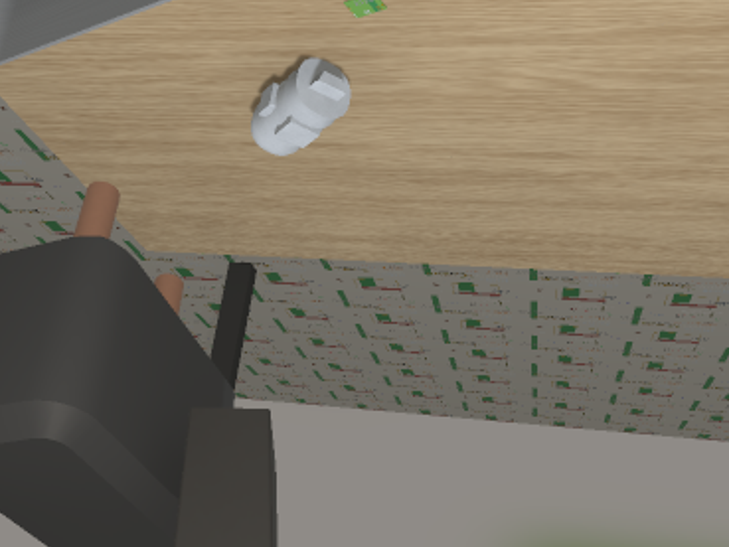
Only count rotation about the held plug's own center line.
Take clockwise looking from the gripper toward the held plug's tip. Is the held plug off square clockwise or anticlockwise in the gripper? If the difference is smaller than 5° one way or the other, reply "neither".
anticlockwise
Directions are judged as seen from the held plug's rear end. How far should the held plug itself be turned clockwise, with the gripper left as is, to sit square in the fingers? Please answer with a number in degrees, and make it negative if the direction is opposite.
19
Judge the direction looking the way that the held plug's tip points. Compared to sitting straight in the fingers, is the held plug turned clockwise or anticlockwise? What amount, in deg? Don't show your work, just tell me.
19° anticlockwise
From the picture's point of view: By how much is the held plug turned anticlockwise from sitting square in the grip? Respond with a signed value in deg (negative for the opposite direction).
19
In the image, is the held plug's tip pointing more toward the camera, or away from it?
away
